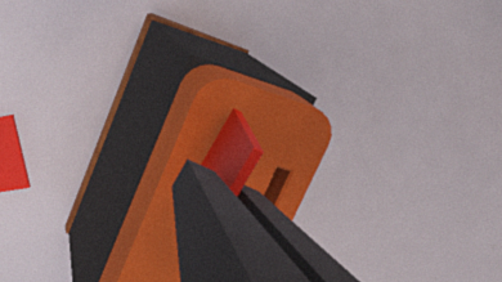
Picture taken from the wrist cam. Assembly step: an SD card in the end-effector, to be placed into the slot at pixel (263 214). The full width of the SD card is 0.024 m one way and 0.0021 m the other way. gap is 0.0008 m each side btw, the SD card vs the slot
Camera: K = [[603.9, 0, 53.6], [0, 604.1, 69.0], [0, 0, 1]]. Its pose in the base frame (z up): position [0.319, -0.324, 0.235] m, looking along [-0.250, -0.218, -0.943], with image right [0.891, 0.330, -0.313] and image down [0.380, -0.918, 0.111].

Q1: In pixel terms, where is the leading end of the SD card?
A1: [212, 152]
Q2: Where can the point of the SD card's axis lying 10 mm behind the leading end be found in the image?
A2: [216, 165]
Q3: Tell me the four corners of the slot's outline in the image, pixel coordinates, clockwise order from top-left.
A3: [277, 167], [291, 172], [250, 259], [237, 255]
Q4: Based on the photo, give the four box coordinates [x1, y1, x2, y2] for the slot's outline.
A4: [237, 167, 291, 259]
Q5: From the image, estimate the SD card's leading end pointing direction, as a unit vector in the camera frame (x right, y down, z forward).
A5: [0.17, -0.17, 0.97]
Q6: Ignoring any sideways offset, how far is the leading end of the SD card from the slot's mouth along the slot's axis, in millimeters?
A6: 2.7 mm
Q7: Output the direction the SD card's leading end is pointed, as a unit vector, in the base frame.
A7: [-0.16, 0.00, -0.99]
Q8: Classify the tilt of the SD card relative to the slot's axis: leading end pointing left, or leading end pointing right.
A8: right
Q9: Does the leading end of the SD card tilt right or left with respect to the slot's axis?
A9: right
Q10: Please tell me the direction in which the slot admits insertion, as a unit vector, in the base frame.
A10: [-0.35, 0.00, -0.94]
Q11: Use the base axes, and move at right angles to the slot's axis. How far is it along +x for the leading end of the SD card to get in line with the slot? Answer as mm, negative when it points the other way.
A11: 18.8
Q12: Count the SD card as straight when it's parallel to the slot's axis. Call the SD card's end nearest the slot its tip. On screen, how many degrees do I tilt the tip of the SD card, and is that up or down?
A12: 4°, up
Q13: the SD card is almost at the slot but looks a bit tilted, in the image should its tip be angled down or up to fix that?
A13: its tip should be angled up.
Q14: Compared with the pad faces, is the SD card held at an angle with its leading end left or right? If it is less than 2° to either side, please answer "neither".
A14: right
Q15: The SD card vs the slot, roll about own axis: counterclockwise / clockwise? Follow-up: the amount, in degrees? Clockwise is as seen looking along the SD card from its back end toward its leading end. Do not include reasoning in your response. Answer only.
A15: 6° clockwise
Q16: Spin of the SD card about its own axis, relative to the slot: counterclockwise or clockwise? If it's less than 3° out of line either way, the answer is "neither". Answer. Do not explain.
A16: clockwise
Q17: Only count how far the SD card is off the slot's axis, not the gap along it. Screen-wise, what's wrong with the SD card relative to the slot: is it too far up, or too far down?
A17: It's too far up on the screen.
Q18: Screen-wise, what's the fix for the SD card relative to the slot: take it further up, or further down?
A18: Take it further down on the screen.
